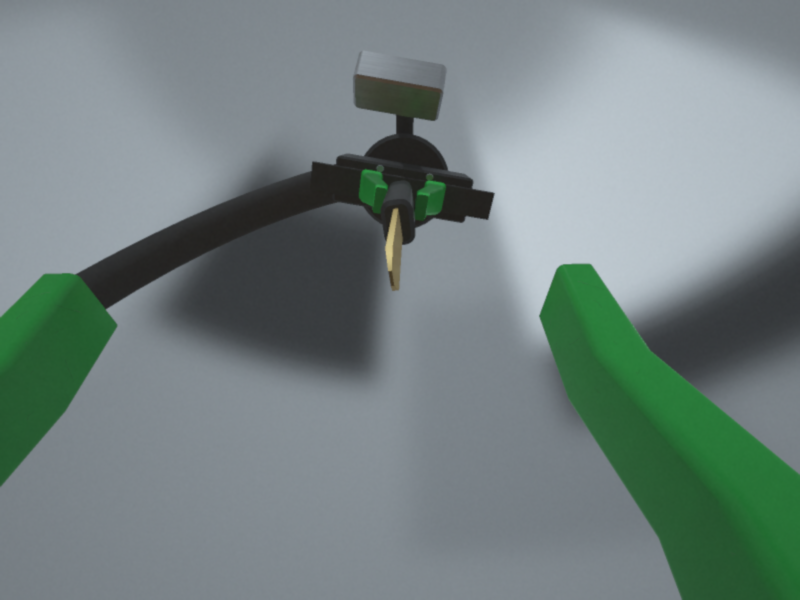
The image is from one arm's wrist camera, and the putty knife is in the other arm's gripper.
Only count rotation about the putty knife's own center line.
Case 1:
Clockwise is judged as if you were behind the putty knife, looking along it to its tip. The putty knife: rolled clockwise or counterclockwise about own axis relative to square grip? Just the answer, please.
Clockwise

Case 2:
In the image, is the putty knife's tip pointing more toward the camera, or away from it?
Toward

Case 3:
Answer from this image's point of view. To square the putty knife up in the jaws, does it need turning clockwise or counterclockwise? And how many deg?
18 deg clockwise
